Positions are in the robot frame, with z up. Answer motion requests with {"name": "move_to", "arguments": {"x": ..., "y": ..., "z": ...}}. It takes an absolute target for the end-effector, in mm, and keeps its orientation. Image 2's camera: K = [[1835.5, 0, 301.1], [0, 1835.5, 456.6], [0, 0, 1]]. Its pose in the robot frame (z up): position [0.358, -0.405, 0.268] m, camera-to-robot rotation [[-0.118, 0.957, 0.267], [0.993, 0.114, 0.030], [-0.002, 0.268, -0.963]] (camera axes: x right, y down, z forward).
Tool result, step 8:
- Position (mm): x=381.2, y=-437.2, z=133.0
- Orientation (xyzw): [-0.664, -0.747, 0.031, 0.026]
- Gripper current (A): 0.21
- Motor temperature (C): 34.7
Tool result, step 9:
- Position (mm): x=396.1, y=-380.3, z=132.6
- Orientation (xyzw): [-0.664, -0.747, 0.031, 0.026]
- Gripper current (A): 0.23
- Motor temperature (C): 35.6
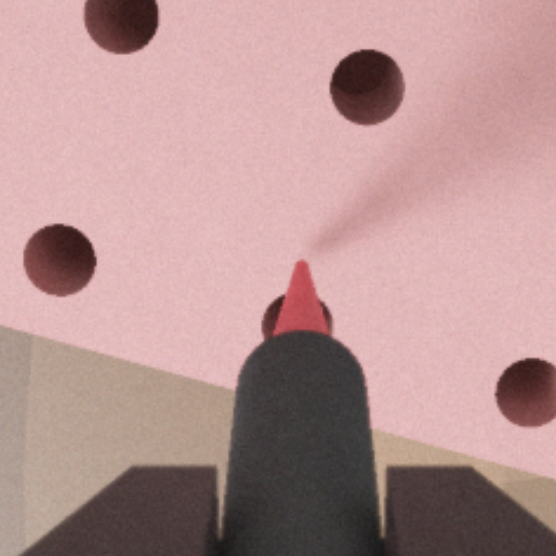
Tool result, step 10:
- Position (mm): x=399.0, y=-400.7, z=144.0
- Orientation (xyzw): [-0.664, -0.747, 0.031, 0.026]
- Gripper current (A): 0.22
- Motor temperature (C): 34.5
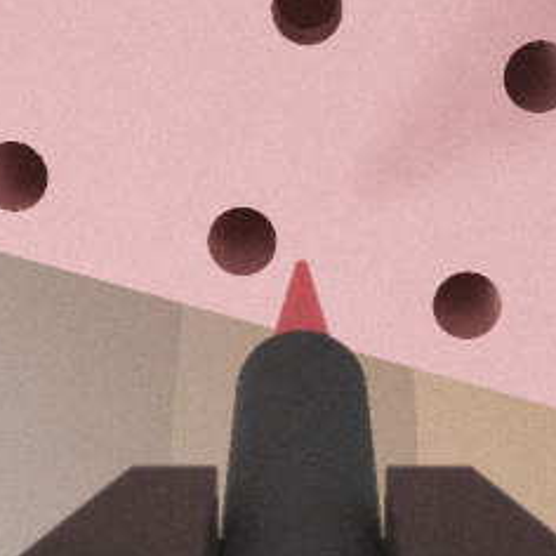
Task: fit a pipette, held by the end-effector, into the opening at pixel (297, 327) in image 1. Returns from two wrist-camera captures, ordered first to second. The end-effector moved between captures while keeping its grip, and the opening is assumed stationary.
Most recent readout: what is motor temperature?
34.5 C
